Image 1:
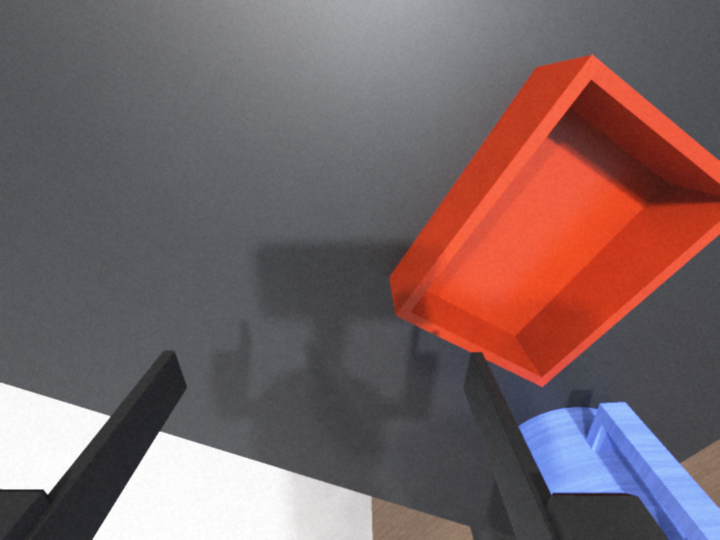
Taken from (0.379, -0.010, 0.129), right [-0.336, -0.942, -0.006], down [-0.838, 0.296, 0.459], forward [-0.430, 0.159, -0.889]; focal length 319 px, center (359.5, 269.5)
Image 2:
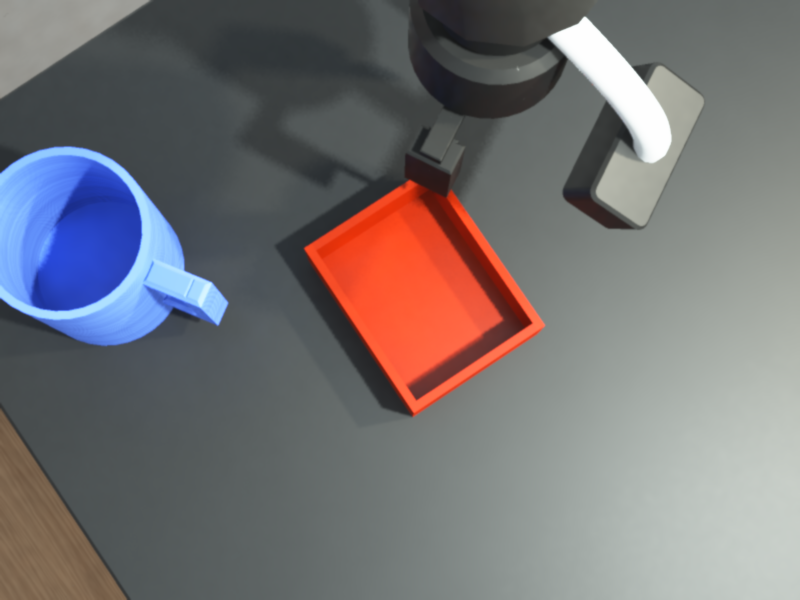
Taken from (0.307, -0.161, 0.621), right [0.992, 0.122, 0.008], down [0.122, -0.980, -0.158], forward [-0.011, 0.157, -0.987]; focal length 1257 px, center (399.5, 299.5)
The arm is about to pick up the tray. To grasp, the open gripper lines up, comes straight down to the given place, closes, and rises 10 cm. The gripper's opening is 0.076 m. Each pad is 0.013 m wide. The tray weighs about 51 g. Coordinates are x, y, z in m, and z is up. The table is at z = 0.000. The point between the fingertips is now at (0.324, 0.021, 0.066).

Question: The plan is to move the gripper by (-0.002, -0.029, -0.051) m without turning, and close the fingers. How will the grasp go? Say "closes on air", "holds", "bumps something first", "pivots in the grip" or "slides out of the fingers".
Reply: holds

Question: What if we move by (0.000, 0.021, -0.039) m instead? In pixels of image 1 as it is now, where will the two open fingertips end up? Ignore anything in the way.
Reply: (186, 308) and (383, 309)

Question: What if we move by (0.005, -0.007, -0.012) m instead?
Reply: (211, 320) and (473, 321)
